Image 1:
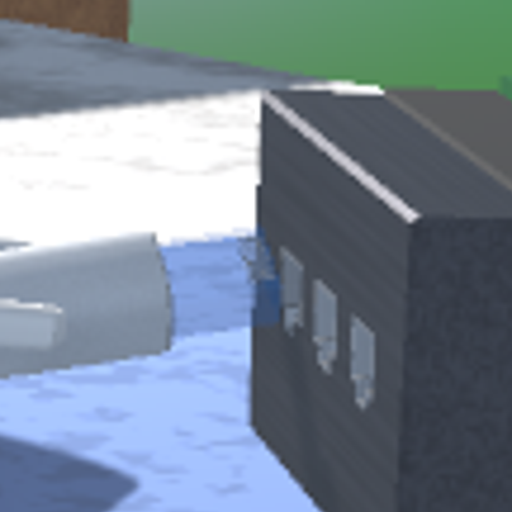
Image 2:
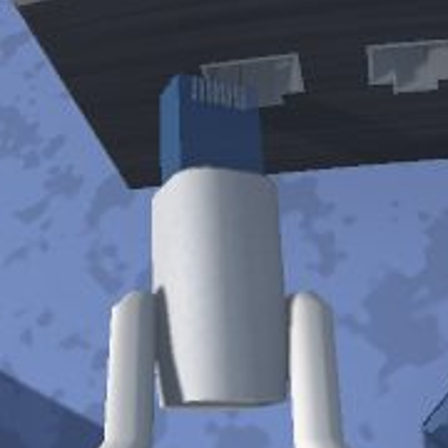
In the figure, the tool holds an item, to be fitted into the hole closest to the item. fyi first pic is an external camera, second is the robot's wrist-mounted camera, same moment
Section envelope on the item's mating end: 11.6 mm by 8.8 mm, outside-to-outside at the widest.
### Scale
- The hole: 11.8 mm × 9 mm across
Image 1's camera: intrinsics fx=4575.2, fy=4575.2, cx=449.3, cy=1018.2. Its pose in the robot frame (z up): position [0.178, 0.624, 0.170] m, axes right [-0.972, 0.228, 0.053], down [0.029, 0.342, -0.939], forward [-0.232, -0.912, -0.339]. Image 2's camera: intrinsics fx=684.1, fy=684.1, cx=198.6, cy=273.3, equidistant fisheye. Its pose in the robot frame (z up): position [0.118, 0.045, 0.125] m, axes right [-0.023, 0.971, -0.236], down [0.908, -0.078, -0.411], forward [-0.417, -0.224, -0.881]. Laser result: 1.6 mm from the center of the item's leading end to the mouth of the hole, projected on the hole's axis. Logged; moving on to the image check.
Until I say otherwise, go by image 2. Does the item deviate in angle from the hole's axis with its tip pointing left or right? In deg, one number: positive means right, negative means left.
-3
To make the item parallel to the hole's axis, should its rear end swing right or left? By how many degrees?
left, 3°
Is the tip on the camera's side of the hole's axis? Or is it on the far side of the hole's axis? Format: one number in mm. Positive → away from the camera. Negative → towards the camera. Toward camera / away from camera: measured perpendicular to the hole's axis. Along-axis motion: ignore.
1
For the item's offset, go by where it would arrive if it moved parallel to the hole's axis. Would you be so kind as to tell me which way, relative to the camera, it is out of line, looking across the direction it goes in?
Away from the camera
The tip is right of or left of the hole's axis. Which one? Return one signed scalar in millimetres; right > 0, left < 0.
-6
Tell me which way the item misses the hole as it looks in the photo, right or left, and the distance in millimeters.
Left, 6 millimeters
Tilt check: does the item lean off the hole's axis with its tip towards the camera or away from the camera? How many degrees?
towards, 9°
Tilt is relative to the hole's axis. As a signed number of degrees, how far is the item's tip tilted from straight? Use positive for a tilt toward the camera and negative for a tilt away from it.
+9°
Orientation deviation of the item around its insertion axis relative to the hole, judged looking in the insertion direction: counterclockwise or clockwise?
clockwise
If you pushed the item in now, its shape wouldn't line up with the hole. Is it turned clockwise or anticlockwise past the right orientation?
It's turned clockwise past it.
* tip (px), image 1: (271, 273)
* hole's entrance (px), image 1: (291, 285)
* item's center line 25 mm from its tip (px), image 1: (87, 301)
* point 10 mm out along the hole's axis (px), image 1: (217, 285)
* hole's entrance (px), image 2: (253, 78)
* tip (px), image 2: (208, 90)
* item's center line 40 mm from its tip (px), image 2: (222, 386)
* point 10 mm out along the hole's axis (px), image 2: (255, 136)
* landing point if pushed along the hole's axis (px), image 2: (208, 82)
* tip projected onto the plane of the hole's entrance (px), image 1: (282, 273)
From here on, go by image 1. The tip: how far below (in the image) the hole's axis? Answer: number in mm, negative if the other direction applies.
-2
